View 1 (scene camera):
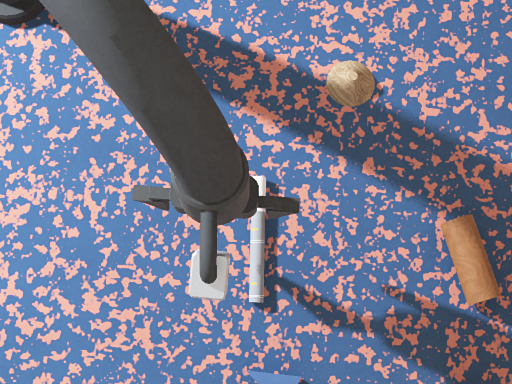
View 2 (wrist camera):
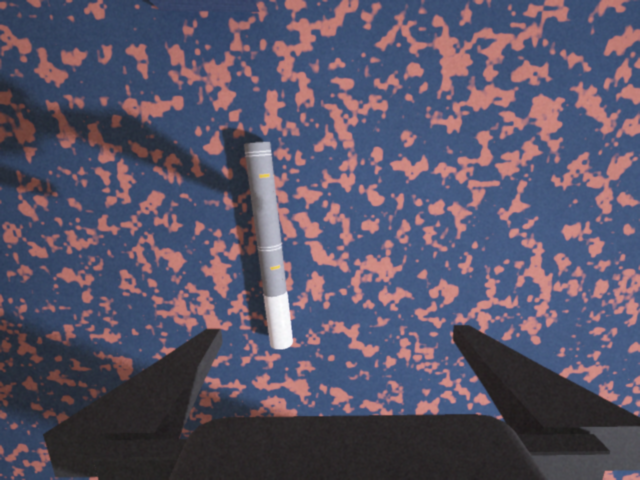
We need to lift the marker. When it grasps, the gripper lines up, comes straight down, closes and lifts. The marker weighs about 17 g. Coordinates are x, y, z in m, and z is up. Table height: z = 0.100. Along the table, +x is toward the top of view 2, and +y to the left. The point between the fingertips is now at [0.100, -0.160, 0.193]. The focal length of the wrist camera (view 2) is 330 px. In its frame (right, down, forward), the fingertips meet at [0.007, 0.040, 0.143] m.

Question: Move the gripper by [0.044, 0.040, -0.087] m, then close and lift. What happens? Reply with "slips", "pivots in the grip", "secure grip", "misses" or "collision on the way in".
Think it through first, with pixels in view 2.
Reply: Open fingertips: [193, 203] and [346, 200]
Their height above the table: 0.006 m
Way in: clear.
The fingers overlap it by 0.010 m from their tips.
Width at the pads: 0.015 m
Once gripped, the pads press on it head-on.
Weight: about 17 g
Center of mass: [270, 251], 0.033 m horizontally from the middle of where it's gripped
The pads can hold that.
Answer: secure grip

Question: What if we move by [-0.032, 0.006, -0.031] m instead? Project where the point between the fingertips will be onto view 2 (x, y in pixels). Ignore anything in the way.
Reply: [323, 355]

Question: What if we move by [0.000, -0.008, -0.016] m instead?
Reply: [351, 315]
